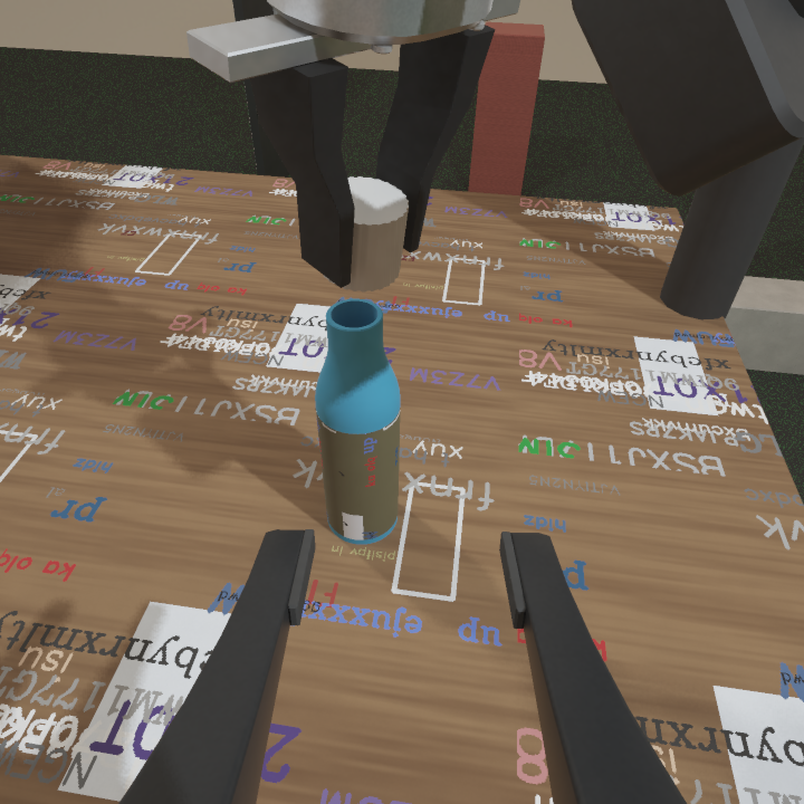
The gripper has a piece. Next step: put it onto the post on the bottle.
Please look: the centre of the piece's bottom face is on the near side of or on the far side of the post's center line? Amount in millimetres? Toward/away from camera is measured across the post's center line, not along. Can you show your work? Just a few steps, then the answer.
Leading end at [359, 266], post at [354, 313]
Gap along the axis ≈ 24.6 mm
Pushed straight on, it lands at [361, 322]
Its miss has a component of 8.8 px to the near side
Scale that way ≈ 1.48 px/mm
Offset = 8.8 / 1.48 = 5.9 mm
Answer: near side, 5.9 mm
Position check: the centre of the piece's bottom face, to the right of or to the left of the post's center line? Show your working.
Leading end at [359, 266], post at [354, 313]
Gap along the axis ≈ 24.6 mm
Pushed straight on, it lands at [361, 322]
Its miss has a component of 6.7 px right
Scale that way ≈ 2.57 px/mm
Offset = 6.7 / 2.57 = 2.6 mm
Answer: right
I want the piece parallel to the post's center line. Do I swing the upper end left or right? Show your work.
Leading end at [359, 266]
20 mm back along its center line: [363, 216]
If it were straight, that would be at [357, 213]
The difference has a component of 5.2 px right
At about 2.98 px/mm, that's 5.2 / 2.98 = 1.7 mm
Its upper end leans asin(1.7 / 20) = 5° that way, so its leading end points left
Answer: left
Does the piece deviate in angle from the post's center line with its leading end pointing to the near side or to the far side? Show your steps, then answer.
Leading end at [359, 266]
20 mm back along its center line: [363, 216]
If it were straight, that would be at [357, 213]
The difference has a component of 3.1 px to the near side
At about 1.35 px/mm, that's 3.1 / 1.35 = 2.3 mm
Its upper end leans asin(2.3 / 20) = 7° that way, so its leading end points to the far side
Answer: far side
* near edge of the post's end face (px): [354, 330]
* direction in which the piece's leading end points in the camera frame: [-0.11, 0.65, 0.75]
